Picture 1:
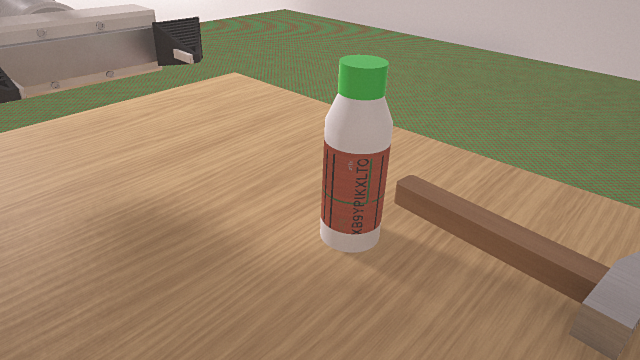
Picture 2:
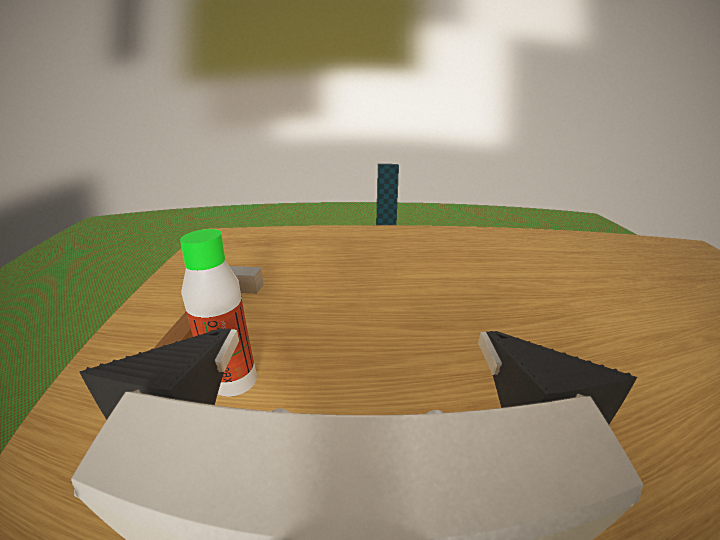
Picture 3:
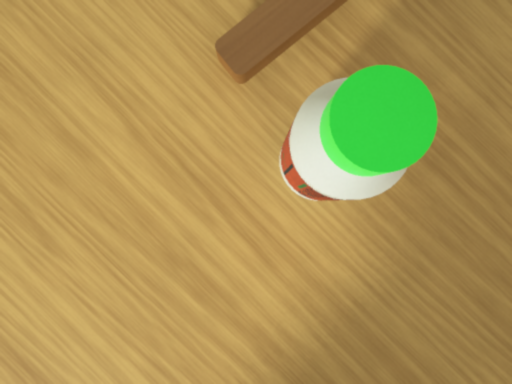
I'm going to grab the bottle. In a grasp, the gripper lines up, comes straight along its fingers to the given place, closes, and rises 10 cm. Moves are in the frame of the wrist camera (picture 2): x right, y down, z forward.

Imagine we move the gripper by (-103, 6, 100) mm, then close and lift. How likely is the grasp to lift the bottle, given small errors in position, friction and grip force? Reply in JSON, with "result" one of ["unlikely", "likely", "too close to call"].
{"result": "likely"}
